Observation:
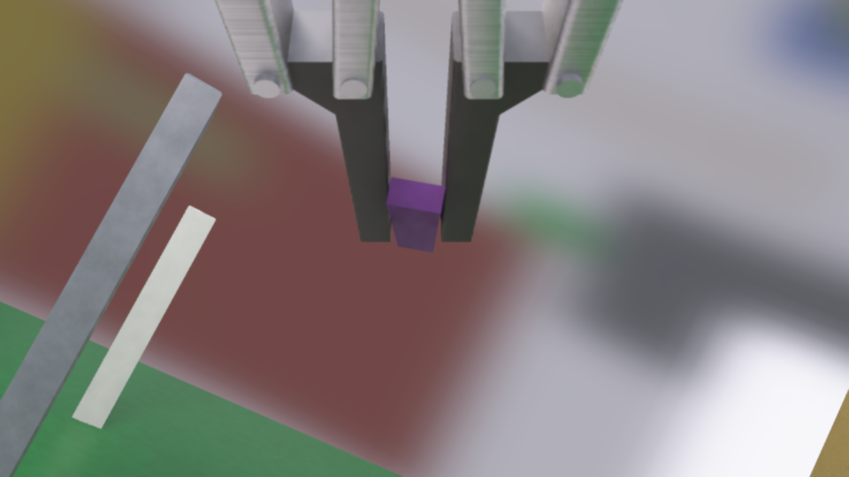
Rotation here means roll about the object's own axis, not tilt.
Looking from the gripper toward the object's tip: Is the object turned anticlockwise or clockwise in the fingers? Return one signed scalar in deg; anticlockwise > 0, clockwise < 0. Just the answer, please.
-10

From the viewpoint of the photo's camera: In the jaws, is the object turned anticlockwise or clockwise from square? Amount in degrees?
clockwise, 10 deg

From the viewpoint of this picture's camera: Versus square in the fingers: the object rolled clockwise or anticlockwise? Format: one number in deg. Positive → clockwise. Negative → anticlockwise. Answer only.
10

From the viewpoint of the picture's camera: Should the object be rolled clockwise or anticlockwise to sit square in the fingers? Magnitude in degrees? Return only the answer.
anticlockwise, 10 deg
